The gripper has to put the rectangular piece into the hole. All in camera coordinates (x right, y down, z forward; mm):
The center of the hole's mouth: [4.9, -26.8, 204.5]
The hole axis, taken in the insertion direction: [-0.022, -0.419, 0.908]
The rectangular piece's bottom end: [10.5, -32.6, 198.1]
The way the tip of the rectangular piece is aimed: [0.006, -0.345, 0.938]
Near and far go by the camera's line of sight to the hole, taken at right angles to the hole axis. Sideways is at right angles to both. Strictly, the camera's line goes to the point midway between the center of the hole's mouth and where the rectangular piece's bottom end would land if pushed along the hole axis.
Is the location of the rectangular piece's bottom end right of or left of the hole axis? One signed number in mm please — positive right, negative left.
7.1
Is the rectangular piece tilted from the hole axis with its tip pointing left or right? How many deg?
right, 0.7°
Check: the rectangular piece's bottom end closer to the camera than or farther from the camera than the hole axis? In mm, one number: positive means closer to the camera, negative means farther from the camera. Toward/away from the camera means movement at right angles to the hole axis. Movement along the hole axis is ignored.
6.6
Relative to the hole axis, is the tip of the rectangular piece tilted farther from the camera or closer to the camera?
farther
